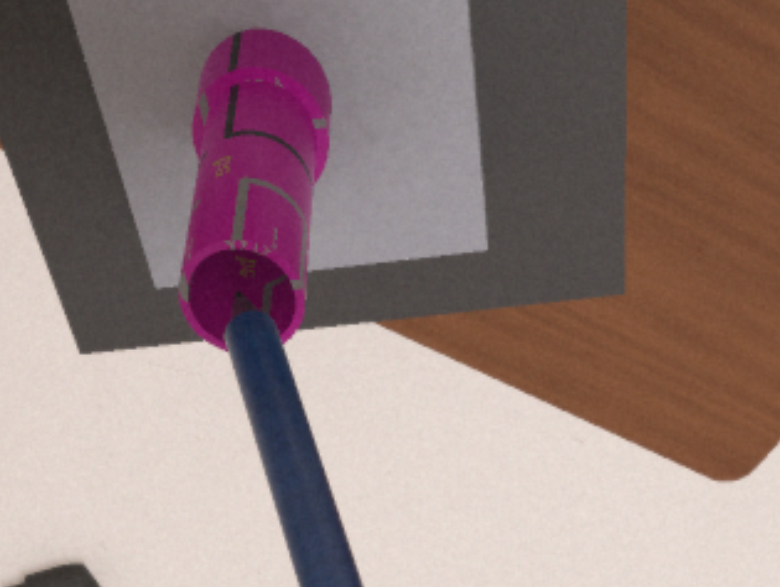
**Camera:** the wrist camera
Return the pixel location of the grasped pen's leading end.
(238, 293)
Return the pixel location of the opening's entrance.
(241, 299)
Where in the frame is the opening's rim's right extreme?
(295, 310)
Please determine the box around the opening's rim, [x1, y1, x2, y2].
[188, 248, 295, 347]
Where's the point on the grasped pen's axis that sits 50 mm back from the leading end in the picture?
(318, 545)
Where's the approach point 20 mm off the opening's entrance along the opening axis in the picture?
(231, 386)
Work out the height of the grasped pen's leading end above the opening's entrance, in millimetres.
1 mm
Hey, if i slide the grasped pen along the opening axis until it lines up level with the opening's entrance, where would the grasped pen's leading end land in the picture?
(238, 287)
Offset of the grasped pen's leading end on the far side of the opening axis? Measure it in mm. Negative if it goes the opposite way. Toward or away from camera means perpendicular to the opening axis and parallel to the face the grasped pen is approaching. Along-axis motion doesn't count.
-2
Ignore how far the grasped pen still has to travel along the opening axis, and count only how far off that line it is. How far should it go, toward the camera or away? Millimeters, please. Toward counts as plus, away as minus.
-2 mm
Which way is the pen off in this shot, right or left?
It's off to the left.
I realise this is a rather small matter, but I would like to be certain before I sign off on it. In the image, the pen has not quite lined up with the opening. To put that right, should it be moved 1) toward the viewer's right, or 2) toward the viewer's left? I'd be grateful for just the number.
1
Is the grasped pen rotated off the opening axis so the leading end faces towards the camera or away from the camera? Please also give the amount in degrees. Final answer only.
0°
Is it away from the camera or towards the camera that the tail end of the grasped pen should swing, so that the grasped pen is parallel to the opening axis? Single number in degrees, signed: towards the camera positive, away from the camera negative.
0
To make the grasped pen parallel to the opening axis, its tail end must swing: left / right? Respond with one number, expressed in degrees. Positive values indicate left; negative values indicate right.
16
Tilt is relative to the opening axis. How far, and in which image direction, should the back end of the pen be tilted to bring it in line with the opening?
16° to the left
